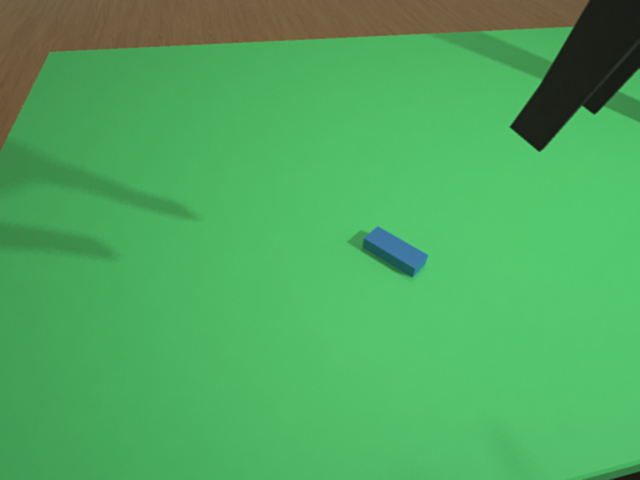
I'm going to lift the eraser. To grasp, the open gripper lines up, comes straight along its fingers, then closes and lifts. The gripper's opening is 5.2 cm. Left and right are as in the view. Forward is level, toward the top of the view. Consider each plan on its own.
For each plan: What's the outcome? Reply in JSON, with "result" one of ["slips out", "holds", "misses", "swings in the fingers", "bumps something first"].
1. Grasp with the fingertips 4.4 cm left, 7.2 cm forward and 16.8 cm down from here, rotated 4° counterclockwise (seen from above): {"result": "holds"}
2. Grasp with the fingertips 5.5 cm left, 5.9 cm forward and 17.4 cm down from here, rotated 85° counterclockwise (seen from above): {"result": "bumps something first"}
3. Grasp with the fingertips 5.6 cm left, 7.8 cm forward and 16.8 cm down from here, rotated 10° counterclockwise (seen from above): {"result": "holds"}
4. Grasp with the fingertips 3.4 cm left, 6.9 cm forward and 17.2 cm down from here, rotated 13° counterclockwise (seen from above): {"result": "holds"}
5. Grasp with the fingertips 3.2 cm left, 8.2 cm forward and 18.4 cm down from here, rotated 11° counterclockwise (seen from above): {"result": "bumps something first"}
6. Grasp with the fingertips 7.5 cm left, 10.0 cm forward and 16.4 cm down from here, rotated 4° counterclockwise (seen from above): {"result": "misses"}
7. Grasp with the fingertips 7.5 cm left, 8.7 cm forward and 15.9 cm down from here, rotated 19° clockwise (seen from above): {"result": "misses"}
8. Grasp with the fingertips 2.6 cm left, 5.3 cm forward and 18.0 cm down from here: {"result": "bumps something first"}
